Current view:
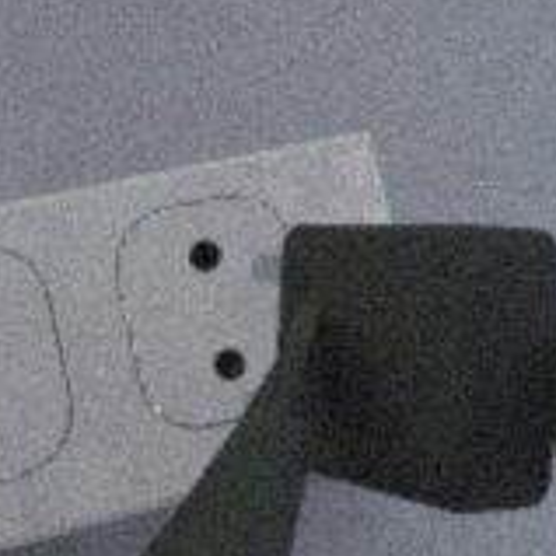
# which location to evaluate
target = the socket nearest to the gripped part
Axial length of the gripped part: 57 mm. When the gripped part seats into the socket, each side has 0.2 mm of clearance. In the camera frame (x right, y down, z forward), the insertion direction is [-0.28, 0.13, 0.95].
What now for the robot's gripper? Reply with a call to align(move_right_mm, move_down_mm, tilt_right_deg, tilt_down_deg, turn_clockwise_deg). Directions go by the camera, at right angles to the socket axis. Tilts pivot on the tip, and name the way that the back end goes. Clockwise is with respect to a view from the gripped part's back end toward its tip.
align(-1.7, -4.9, -21, -5, -14)
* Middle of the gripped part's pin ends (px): [258, 334]
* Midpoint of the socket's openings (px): [217, 310]
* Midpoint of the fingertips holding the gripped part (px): [437, 345]
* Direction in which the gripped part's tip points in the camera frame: [-0.61, 0.02, 0.79]
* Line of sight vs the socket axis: 6°
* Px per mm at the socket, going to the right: 5.9
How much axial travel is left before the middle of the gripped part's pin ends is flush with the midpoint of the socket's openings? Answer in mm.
Can't tell exactly from nearly end-on: about 31 to 56 mm. A look from the side would help.
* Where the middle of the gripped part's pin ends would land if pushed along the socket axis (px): [226, 338]
